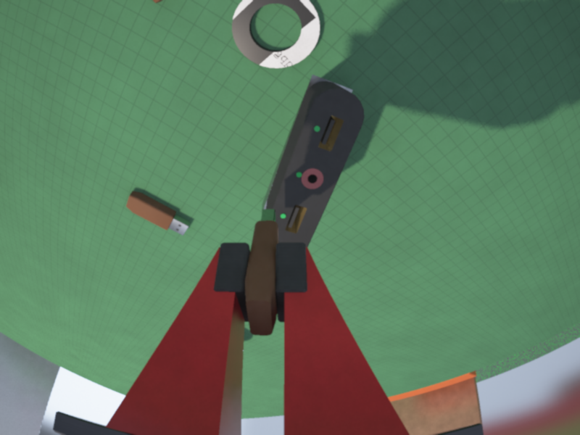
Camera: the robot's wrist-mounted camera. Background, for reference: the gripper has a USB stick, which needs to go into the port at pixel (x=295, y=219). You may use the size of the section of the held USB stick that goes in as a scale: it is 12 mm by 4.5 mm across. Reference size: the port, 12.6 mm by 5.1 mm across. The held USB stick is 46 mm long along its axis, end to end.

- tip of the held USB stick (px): (269, 223)
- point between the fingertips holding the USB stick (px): (264, 262)
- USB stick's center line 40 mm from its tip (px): (261, 301)
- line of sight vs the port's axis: 30°
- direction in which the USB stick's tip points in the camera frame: [-0.01, -0.52, 0.86]
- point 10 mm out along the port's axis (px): (296, 232)
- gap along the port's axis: 10.6 mm
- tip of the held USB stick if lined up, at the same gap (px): (296, 233)
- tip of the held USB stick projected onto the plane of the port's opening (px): (270, 209)

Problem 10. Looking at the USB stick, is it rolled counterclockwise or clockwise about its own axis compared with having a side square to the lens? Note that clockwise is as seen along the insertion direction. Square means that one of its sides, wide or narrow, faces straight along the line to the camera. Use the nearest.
counterclockwise

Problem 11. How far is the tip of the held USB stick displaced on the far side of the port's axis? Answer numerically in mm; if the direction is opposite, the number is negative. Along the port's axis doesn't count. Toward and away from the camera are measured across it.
-4.1

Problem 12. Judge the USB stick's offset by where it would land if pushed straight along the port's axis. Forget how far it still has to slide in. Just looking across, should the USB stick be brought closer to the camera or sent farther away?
farther away

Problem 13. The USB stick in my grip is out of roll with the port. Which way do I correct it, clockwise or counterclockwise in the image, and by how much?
Clockwise, by 19°.
